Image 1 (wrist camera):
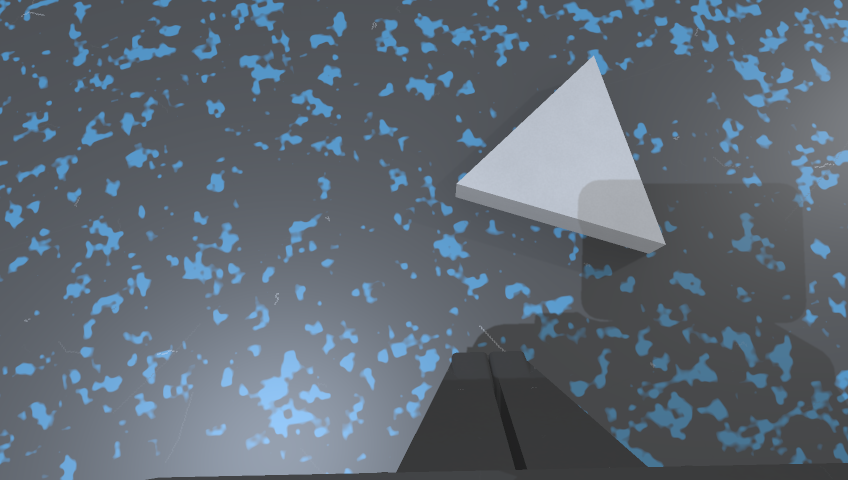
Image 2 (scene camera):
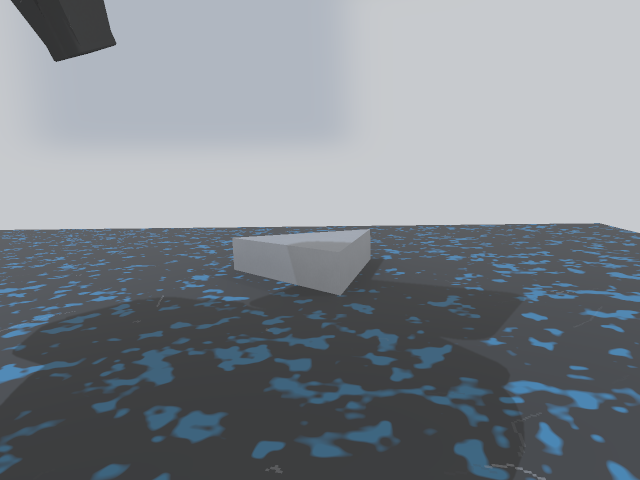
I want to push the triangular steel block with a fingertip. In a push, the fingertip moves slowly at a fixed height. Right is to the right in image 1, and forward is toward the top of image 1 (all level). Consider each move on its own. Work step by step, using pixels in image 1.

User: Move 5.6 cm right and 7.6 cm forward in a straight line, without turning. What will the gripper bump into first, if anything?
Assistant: Path of the gripper's tip: (488, 384) to (708, 64)
Height above the table: 9.0 cm to 9.0 cm
Nothing is in the way.
Answer: Nothing

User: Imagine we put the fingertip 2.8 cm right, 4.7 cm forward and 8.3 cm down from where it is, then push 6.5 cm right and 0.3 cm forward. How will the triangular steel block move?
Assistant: Center of mass: (566, 166)
Path: (540, 248) to (714, 240)
Looking along the push, its line passes 3.2 cm right of the center of mass.
Pushing on the right turns it counterclockwise.
Answer: It slides, and turns counterclockwise by about 10° (seen from above).

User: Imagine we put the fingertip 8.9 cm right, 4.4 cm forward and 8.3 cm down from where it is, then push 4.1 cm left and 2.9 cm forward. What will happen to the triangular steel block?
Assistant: Center of mass: (566, 166)
Path: (704, 256) to (589, 184)
The line of the push goes through the center of mass.
The fingertip meets that side 50° from head-on, so it slides along it, and the force ends up left of the center of mass.
That turns it clockwise.
Answer: It slides, and turns clockwise by about 25° (seen from above).
